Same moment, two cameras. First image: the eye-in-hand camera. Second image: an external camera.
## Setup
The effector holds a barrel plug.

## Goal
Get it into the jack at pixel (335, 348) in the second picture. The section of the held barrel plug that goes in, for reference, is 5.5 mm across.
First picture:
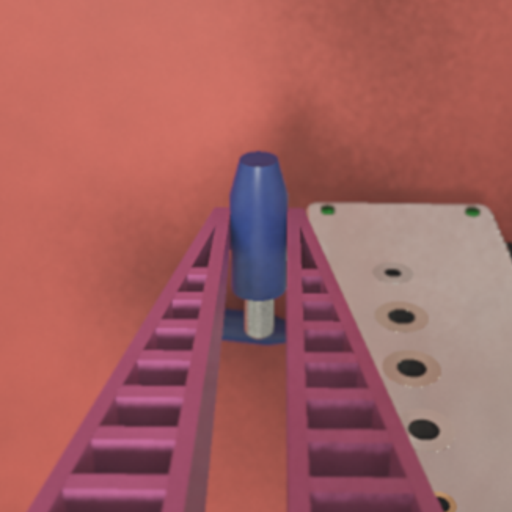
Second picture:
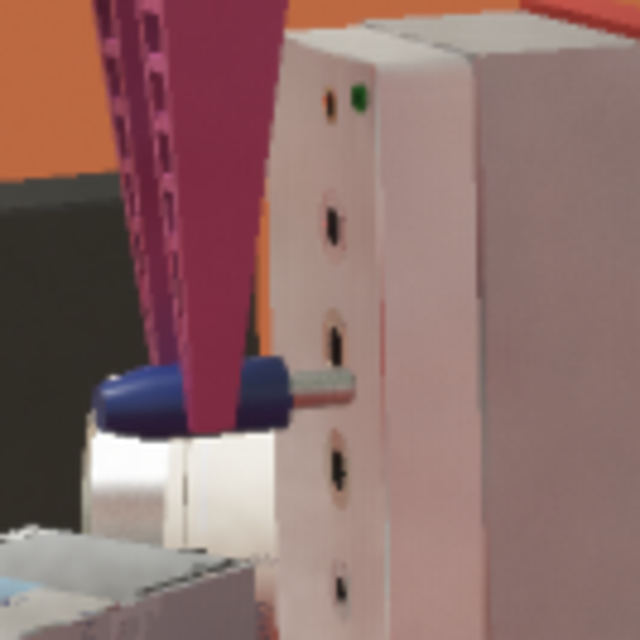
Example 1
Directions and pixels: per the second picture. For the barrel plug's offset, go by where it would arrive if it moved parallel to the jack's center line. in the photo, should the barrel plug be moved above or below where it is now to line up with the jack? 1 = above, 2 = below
1
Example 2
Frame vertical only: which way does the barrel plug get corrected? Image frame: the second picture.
Toward the top
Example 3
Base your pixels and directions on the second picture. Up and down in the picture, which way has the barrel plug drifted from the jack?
Down
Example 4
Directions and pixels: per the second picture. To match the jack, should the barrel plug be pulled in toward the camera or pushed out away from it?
Pushed out
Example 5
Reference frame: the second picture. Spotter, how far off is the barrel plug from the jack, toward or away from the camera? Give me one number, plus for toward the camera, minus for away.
+30.6 mm
